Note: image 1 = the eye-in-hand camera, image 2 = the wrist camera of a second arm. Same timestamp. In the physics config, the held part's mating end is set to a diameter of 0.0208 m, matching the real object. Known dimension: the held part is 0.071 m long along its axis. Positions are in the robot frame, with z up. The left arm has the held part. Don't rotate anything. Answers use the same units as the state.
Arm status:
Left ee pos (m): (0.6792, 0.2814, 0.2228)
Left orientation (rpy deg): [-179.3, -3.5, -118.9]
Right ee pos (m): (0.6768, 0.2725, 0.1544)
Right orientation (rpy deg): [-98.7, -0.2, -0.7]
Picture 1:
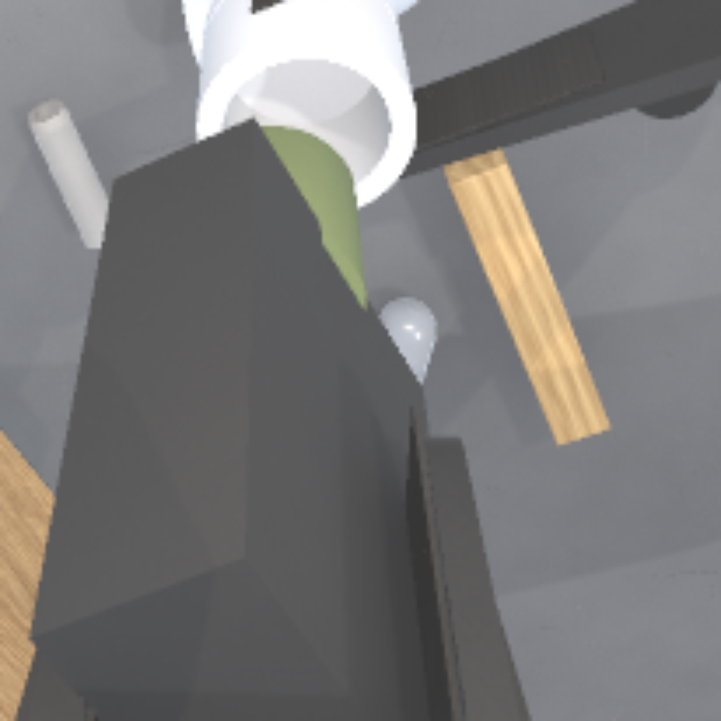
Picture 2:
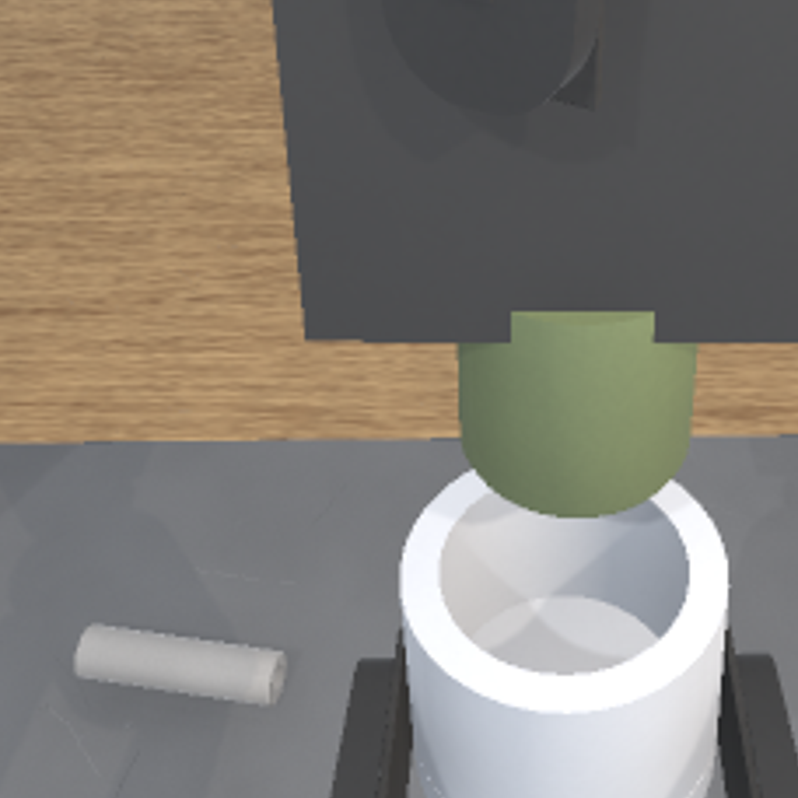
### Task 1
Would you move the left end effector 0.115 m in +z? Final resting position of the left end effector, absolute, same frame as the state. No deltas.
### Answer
(0.6792, 0.2814, 0.3378)
